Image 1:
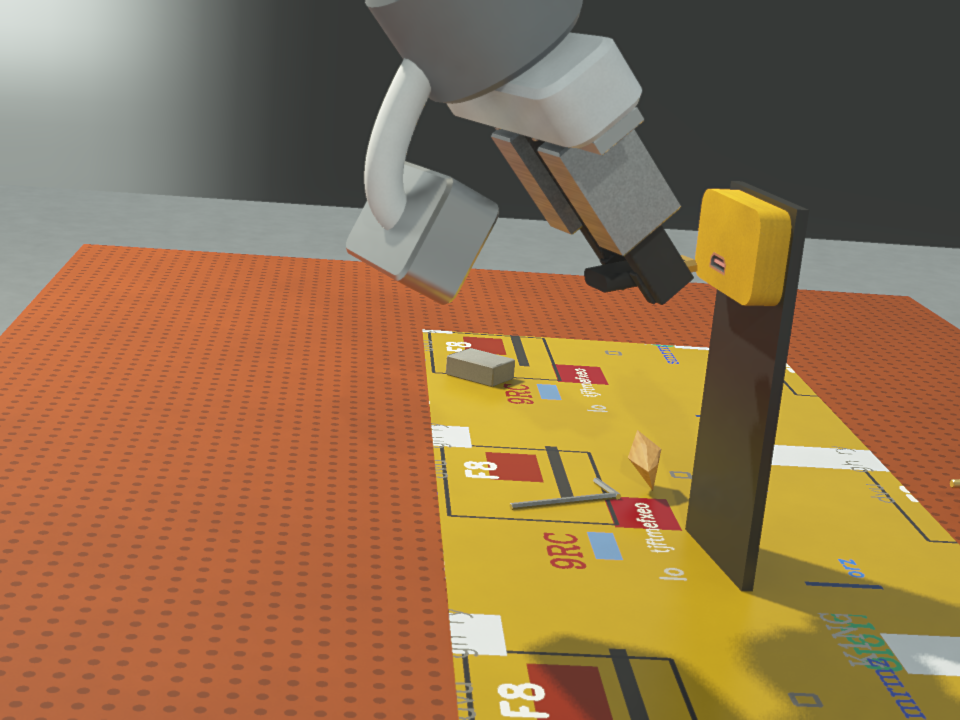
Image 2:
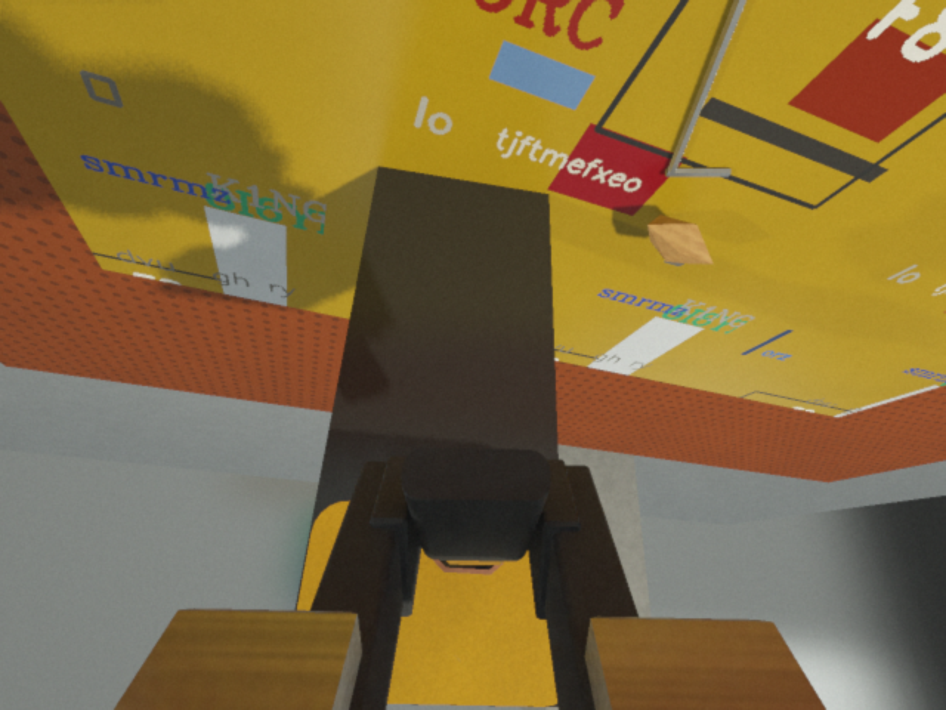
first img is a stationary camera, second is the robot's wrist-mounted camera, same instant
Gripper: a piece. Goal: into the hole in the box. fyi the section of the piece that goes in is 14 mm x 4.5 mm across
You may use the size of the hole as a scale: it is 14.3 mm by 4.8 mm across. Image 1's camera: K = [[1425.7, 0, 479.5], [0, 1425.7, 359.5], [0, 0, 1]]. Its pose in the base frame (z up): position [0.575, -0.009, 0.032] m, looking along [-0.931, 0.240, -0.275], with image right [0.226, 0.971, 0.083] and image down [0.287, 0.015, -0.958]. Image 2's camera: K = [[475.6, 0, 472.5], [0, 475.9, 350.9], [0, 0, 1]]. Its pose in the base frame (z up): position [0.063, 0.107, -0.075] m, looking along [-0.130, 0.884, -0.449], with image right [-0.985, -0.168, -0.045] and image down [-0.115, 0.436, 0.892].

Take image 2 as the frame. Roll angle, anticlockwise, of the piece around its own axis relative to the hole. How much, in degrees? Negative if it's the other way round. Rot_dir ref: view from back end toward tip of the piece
+1
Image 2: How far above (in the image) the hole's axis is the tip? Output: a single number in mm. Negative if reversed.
0.0
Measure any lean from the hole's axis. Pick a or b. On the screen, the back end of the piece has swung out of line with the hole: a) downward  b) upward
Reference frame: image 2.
b
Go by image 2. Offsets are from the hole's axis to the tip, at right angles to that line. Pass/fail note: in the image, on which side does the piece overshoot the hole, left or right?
Left
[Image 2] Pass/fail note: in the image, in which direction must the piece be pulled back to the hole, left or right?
Right
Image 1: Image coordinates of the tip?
(688, 262)
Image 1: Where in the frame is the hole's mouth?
(717, 263)
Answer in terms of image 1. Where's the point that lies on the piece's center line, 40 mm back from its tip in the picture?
(600, 279)
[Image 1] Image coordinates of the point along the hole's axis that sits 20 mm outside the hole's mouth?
(671, 261)
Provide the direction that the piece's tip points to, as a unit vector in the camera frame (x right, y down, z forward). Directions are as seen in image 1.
[0.92, -0.19, 0.35]
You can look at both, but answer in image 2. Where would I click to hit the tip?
(474, 553)
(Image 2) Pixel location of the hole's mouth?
(468, 556)
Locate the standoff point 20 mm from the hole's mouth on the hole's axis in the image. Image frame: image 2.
(485, 551)
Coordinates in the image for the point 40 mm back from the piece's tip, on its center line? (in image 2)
(475, 480)
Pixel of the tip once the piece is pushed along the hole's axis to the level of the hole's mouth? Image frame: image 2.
(464, 556)
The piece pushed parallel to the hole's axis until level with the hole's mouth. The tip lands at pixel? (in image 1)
(718, 263)
